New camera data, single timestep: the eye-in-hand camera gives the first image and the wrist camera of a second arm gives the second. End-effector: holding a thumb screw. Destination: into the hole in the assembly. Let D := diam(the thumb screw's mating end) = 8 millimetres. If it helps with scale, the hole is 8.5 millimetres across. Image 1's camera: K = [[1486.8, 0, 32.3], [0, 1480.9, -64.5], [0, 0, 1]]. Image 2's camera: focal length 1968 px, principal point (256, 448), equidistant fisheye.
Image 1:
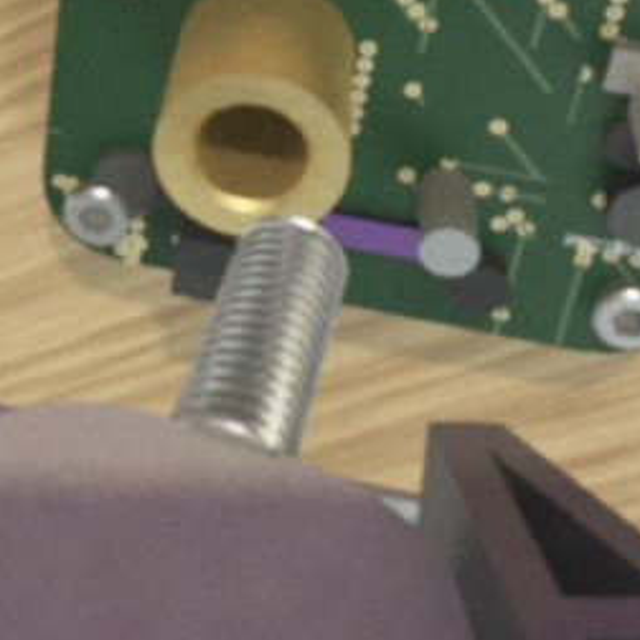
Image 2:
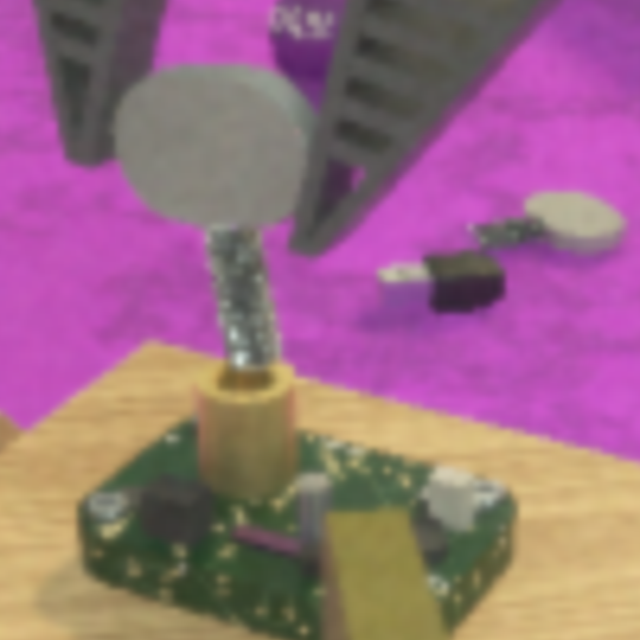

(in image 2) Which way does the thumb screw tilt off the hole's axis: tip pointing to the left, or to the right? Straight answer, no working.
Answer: Right
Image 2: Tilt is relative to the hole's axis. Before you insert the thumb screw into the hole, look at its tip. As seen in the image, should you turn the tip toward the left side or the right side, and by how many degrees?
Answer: The left side, 8 degrees
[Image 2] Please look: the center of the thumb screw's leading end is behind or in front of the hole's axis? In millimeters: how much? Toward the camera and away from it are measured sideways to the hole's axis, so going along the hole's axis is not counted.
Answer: 5.4 mm in front
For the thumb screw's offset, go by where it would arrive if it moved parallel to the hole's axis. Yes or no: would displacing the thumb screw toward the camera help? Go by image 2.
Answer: No
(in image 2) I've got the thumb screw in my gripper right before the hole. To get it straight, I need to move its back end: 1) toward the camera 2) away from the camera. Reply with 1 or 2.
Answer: 1
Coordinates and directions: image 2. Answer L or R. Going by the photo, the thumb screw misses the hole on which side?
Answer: R
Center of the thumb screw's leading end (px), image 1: (292, 258)
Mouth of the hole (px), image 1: (250, 157)
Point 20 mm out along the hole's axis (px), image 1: (223, 339)
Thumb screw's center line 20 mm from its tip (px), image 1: (225, 462)
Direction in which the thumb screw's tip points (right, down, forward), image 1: [0.35, -0.42, 0.84]
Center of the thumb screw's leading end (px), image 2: (254, 358)
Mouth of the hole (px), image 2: (245, 377)
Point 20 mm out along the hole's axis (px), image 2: (240, 248)
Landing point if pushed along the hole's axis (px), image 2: (255, 395)
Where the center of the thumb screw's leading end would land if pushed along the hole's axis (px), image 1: (296, 210)
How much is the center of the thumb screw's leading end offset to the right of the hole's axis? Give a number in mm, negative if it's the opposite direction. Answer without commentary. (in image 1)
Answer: 3.8
